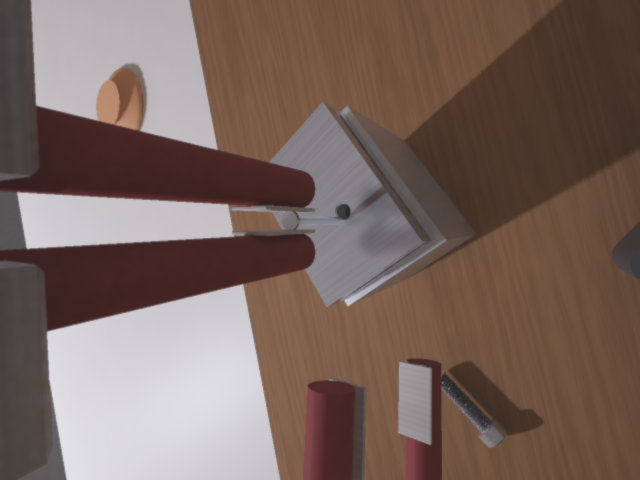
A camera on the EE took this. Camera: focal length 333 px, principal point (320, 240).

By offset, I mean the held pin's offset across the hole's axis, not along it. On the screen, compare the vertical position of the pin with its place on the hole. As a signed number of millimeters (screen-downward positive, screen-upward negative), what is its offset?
+3.1 mm
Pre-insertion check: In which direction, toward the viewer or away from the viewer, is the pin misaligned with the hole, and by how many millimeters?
Toward the viewer, 0.6 mm
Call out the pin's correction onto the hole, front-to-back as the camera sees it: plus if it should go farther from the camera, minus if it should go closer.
+0.6 mm
